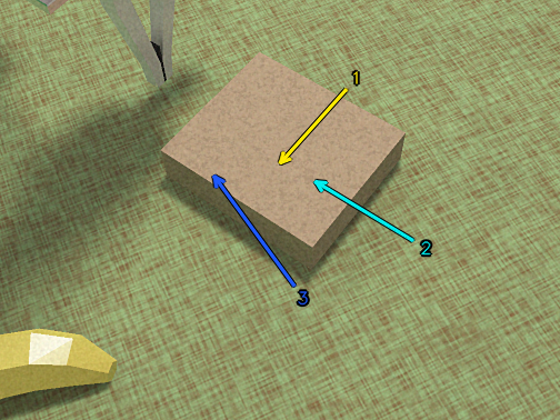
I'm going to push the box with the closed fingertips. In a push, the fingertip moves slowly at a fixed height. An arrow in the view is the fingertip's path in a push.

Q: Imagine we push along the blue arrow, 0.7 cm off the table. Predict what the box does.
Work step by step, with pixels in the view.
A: The push goes from (294, 285) to (214, 176).
In the view, it goes mostly up.
The center of mass is at (283, 154). Projected to the push's height, it's at (284, 160).
The push's line passes left of the center of mass.
Pushing up, left of the center of mass, turns it clockwise.
Answer: It slides, and turns clockwise by about 10° (seen from above).
